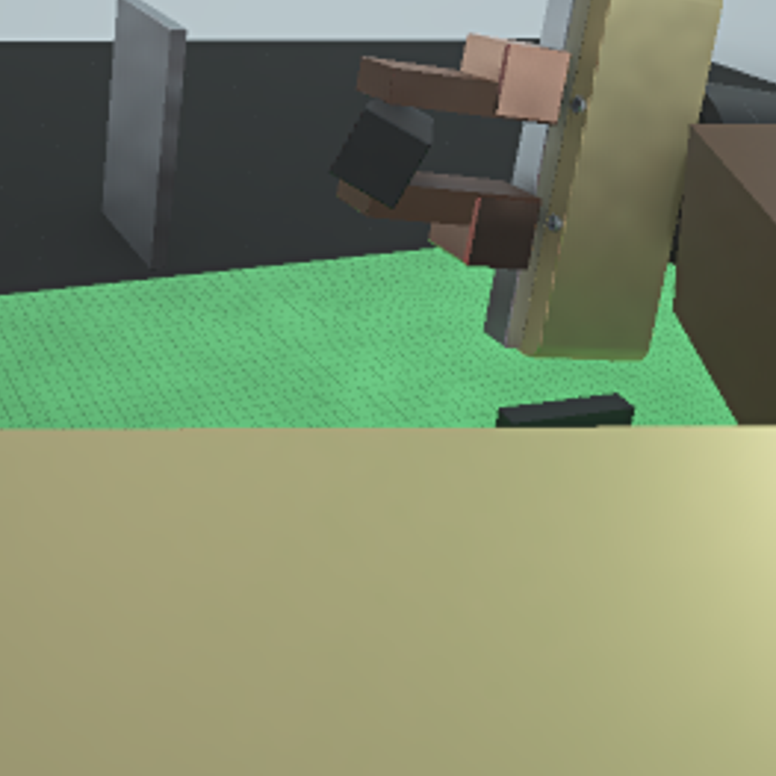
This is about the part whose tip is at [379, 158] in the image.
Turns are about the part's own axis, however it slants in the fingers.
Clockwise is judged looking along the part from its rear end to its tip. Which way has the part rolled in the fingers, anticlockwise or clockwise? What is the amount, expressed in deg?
Anticlockwise, 19°
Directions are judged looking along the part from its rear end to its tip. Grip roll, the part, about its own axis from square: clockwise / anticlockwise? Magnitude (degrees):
Anticlockwise, 19°
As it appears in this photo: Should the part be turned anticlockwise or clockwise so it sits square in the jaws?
Anticlockwise
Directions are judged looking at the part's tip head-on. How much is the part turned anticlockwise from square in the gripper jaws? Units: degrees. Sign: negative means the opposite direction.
-19
